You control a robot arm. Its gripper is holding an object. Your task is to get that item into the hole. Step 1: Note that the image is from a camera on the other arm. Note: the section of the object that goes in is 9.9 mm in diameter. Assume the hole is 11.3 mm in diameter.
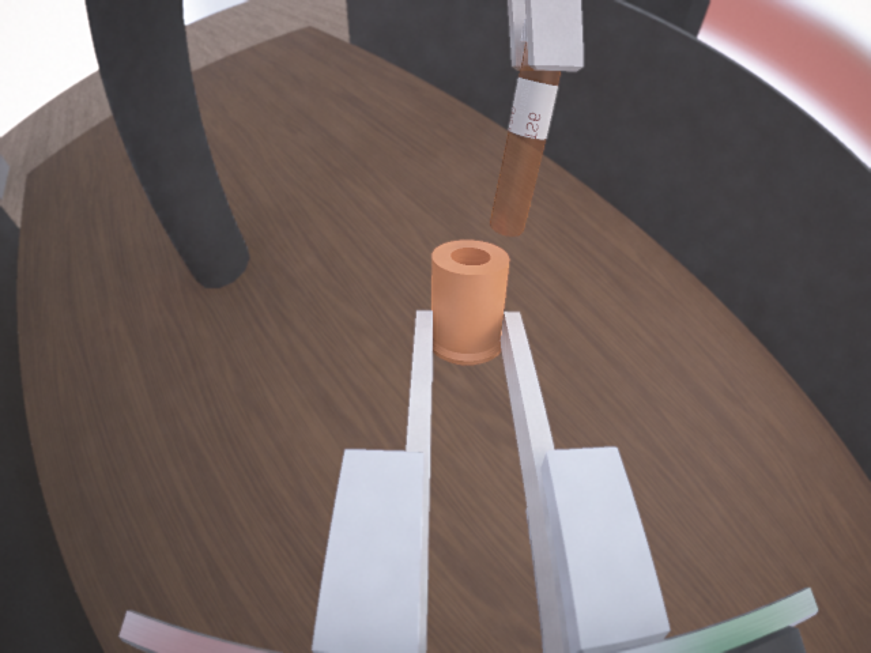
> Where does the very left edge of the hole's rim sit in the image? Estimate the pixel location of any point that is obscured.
(450, 254)
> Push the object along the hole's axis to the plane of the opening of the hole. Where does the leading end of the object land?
(504, 250)
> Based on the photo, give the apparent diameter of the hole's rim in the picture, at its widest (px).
40
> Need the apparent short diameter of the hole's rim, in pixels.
18
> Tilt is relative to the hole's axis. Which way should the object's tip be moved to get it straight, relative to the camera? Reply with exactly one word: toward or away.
toward
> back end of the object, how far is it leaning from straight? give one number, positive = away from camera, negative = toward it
-2°
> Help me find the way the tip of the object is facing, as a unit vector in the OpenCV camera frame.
[-0.12, 0.77, 0.63]
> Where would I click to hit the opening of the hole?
(470, 256)
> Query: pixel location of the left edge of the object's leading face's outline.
(490, 226)
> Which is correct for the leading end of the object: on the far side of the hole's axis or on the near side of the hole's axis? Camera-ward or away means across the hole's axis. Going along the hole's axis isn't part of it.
Far side
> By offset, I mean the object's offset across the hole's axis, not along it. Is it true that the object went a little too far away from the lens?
Yes
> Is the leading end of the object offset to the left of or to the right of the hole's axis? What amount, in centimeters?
0.94 cm right
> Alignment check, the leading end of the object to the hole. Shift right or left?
Left
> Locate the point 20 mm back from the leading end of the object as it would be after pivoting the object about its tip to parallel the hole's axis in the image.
(511, 161)
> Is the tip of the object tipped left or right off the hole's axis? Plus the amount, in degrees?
7 deg left
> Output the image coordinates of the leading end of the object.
(506, 229)
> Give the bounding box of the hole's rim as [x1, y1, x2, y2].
[450, 247, 490, 265]
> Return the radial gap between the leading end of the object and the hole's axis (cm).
1.08
